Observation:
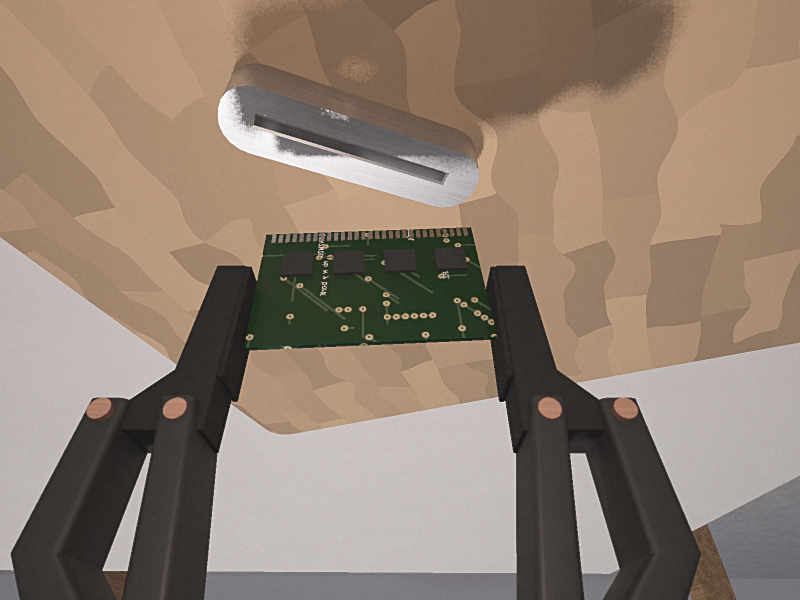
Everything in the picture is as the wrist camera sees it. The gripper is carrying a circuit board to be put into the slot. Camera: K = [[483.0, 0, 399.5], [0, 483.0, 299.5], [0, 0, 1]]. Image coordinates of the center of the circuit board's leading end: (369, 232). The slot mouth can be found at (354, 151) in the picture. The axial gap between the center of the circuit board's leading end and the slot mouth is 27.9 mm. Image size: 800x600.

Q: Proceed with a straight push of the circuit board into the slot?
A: No. Tilt the circuit board's tail end 2° left and 3° to the far side, pivoting on its leading end. Turn it 20° clockwise, as seen from its tail end. Move the circuit board 6.5 mm left and 8.6 mm to the near side. Then slide it straight in.

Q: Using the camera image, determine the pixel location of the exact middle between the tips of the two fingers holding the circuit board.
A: (372, 281)

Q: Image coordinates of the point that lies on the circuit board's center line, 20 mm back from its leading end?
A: (370, 280)

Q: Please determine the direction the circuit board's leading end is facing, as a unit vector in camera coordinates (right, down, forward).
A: [-0.05, -0.74, 0.67]

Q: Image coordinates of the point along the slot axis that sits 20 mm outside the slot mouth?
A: (350, 190)

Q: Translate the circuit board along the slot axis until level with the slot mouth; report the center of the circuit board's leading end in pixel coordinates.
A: (372, 175)

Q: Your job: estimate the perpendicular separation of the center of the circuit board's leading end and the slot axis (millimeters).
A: 10.8
